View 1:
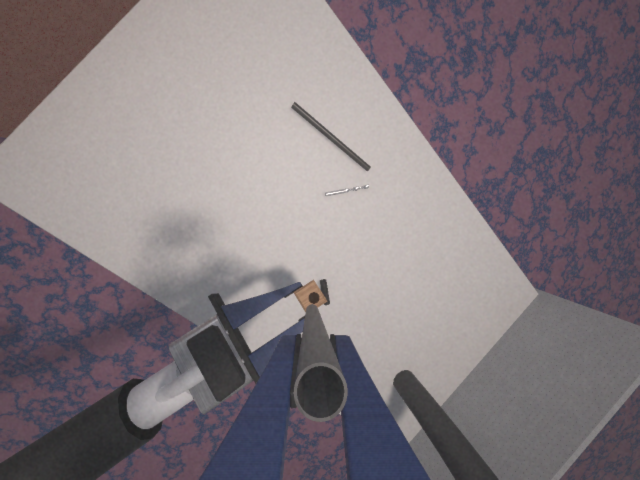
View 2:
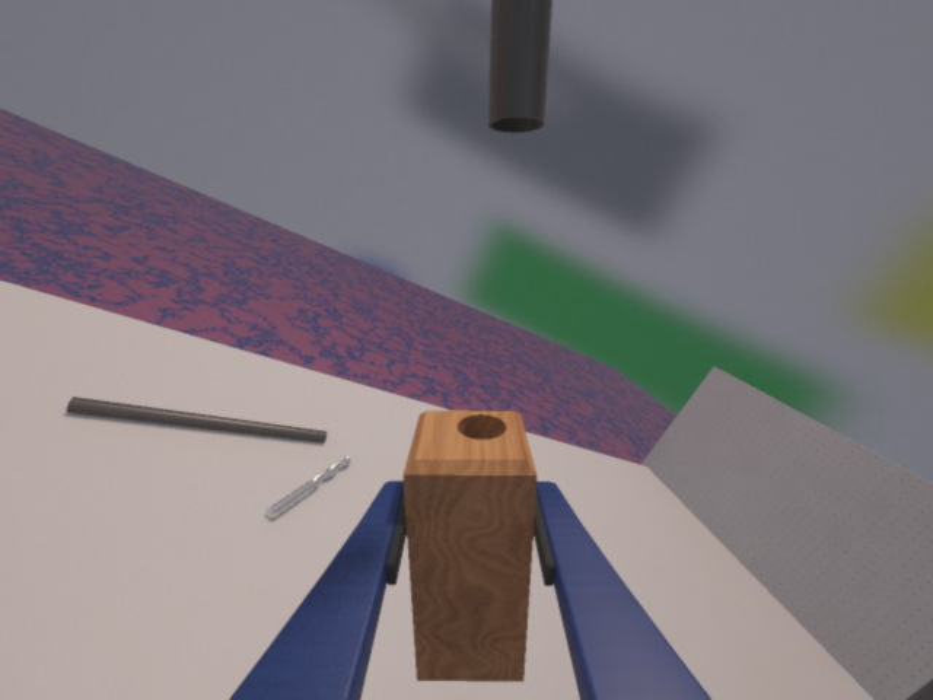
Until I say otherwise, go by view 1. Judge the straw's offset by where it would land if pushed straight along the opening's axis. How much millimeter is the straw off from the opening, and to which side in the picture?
1 mm to the left
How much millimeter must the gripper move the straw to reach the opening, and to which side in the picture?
1 mm to the right
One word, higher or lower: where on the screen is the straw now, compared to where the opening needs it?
lower
